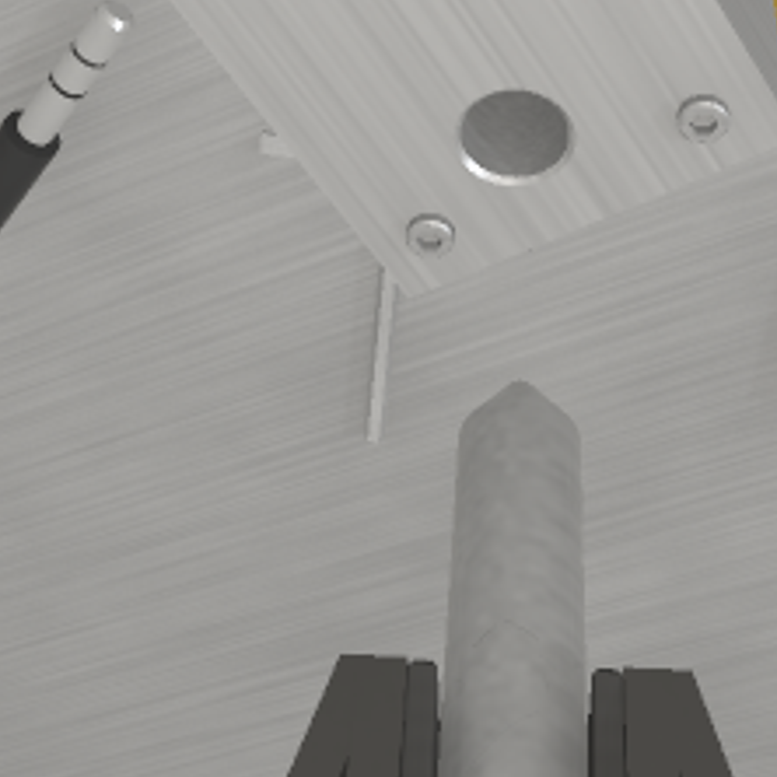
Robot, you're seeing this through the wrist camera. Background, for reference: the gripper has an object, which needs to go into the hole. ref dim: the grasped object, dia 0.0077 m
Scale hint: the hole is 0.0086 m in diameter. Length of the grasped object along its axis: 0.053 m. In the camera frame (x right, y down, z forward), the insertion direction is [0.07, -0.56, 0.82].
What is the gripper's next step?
Tilt the object's back end 3° further from the camera, pivoting on its leading end. Move the object 1 mm to the left. Then push it straight in.
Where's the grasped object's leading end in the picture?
(520, 391)
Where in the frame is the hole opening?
(514, 138)
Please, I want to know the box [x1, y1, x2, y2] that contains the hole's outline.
[460, 94, 569, 181]
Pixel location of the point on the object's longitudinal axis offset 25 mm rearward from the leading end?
(513, 717)
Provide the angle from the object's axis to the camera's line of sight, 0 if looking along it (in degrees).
42°
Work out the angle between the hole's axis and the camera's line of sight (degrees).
37°
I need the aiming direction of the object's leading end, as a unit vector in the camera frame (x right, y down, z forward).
[0.07, -0.51, 0.85]
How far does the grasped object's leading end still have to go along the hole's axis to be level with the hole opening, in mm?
27 mm
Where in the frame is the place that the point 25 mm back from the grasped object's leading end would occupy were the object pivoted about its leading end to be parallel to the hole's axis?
(513, 733)
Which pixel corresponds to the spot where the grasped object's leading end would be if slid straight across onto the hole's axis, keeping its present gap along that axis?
(507, 391)
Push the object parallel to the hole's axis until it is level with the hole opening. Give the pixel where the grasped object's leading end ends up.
(525, 139)
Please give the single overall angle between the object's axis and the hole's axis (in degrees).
3°
